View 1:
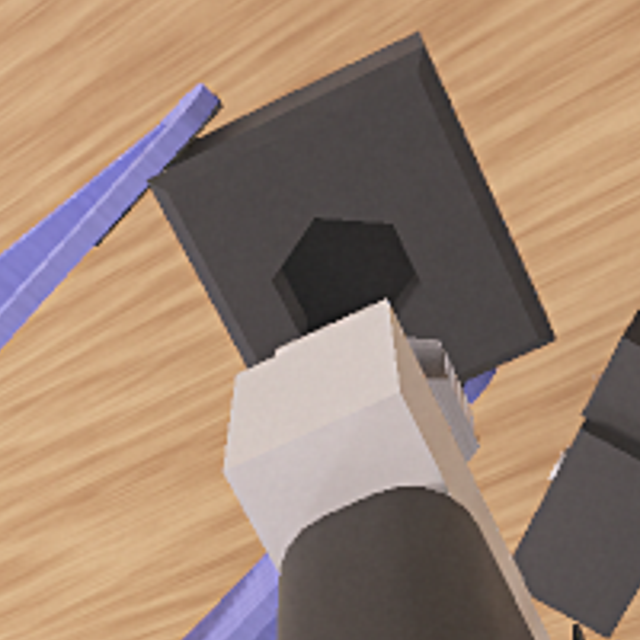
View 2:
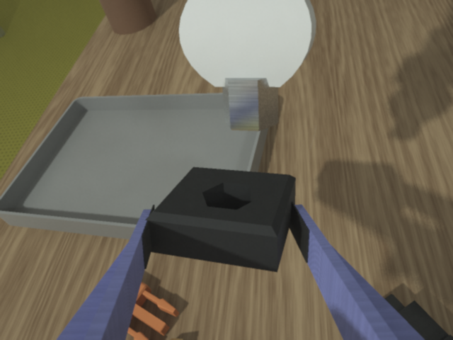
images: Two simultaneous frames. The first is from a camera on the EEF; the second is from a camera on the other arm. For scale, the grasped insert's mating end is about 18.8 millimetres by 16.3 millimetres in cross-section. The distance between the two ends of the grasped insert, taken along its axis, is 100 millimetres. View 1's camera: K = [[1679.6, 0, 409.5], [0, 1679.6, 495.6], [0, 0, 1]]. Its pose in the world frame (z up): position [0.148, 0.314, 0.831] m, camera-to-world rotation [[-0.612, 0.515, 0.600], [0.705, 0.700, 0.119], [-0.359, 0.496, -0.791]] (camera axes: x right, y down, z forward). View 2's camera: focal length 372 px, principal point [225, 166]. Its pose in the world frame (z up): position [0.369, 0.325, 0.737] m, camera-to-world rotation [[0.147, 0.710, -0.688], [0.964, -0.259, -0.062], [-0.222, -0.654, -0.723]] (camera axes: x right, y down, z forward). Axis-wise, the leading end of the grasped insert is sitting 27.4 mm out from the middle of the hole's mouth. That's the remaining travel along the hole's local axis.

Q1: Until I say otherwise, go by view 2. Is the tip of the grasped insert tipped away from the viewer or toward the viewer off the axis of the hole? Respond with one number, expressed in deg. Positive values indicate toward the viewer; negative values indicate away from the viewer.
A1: +1
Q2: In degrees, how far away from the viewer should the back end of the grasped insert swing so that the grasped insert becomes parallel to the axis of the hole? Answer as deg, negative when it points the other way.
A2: -1
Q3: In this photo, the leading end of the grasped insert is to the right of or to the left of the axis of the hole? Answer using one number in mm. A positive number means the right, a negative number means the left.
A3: +8.7
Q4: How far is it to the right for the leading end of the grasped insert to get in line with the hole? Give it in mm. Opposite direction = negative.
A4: -8.7
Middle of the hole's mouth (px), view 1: [348, 286]
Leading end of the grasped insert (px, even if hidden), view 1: [396, 395]
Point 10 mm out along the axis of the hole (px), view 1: [349, 307]
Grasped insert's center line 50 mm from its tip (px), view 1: [417, 561]
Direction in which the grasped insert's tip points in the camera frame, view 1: [-0.05, -0.39, 0.92]
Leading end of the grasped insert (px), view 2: [250, 123]
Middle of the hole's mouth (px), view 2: [229, 195]
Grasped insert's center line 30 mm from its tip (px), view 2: [247, 29]
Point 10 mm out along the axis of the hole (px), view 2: [228, 170]
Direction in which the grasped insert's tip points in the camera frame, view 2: [0.06, 0.91, 0.40]
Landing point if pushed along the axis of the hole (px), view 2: [253, 194]
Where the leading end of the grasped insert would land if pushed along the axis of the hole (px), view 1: [389, 329]
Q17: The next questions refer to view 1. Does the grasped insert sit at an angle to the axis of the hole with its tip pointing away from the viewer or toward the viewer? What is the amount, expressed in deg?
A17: Away, 1°
